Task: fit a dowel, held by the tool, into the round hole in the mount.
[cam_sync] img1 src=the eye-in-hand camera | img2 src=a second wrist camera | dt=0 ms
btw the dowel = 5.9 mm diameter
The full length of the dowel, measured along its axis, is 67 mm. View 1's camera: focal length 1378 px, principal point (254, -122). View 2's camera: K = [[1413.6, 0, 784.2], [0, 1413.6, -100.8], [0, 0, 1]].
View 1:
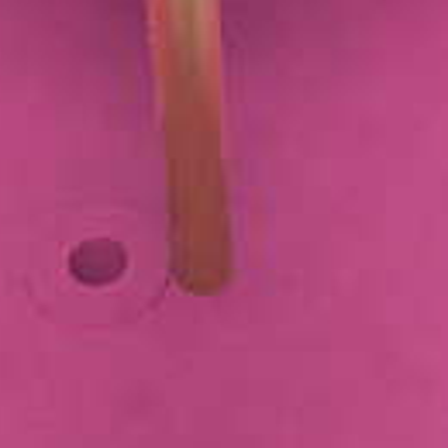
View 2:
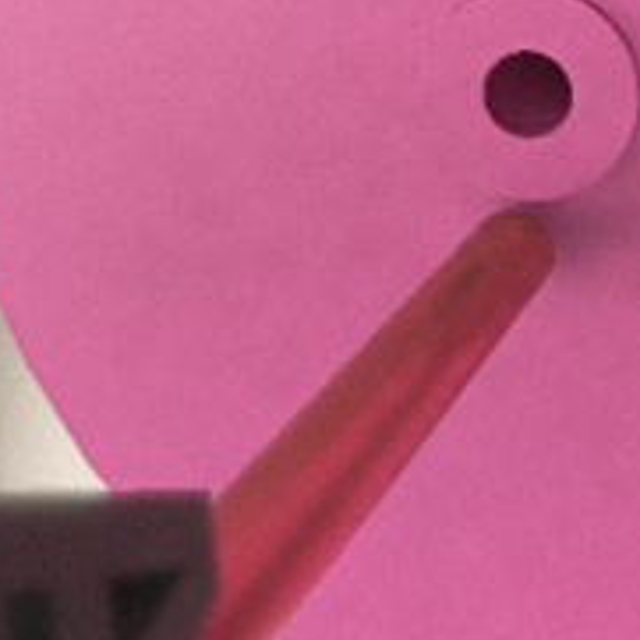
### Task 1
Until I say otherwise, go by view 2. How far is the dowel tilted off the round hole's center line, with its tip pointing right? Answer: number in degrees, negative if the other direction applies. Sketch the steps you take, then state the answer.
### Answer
Tip at (513, 251)
30 mm back along its center line: (301, 499)
If it were straight, that would be at (365, 514)
The difference has a component of 64.2 px left
At about 21.6 px/mm, that's 64.2 / 21.6 = 3.0 mm
Its back end leans asin(3.0 / 30) = 6° that way, so its tip points right
So: 6

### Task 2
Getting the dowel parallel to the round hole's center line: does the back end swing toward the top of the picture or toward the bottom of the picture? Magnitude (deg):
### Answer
1° down

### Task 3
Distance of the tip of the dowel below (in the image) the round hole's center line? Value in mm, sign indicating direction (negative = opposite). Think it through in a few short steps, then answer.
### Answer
Tip at (513, 251), round hole at (527, 94)
Gap along the axis ≈ 0.4 mm
Pushed straight in, it lands at (514, 248)
Its miss has a component of 154.3 px toward the bottom of the picture
Scale that way ≈ 14.44 px/mm
Offset = 154.3 / 14.44 = 10.7 mm
So: 10.7

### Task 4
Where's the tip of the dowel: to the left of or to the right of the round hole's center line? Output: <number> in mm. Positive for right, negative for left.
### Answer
-1.2
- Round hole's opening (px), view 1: (98, 261)
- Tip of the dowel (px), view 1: (203, 269)
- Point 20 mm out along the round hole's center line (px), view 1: (84, 120)
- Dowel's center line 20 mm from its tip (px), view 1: (194, 145)
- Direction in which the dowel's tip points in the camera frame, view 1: [0.02, 0.75, 0.66]
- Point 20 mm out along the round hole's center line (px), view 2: (444, 206)
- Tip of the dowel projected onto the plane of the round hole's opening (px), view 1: (203, 272)

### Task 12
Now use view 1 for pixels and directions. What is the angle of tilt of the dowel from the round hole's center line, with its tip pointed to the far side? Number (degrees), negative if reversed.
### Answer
5

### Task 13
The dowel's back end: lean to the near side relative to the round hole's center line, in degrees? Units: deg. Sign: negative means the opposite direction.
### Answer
5

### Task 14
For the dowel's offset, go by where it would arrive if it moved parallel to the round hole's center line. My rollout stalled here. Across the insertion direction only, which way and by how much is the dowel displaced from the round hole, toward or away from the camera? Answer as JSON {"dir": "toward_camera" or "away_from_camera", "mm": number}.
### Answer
{"dir": "toward_camera", "mm": 2.6}

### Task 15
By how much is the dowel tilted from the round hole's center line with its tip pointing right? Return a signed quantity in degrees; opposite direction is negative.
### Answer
2

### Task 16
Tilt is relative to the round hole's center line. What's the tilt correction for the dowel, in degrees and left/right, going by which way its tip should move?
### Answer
2° left
